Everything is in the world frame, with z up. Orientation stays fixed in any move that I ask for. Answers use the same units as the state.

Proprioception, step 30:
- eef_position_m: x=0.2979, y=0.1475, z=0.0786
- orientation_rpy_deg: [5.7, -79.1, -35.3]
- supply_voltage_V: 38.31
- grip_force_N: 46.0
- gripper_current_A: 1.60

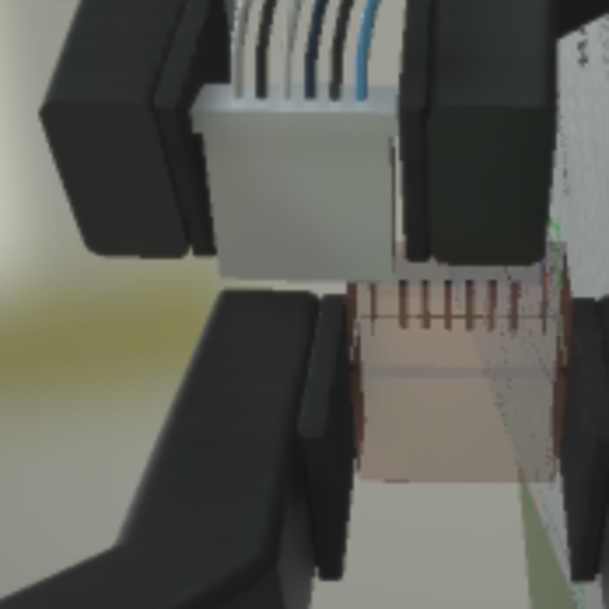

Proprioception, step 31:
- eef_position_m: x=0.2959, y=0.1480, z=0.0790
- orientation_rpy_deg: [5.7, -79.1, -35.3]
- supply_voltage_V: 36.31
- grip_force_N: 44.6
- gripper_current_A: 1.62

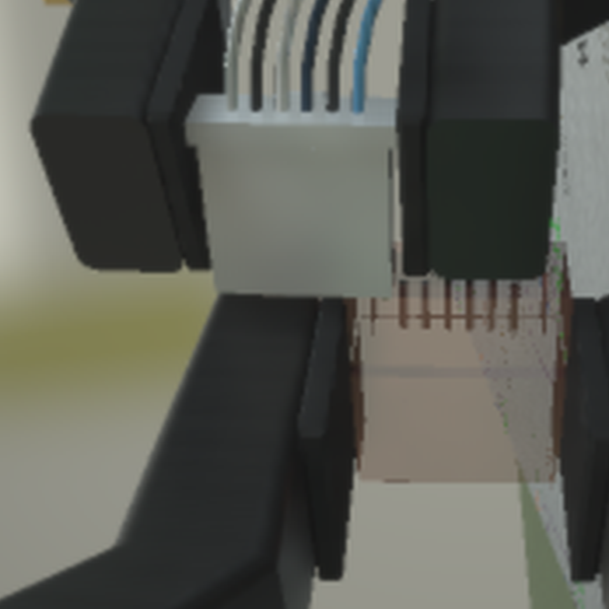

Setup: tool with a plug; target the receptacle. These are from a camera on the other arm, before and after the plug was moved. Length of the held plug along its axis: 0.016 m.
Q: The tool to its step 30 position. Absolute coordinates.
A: x=0.2979, y=0.1475, z=0.0786
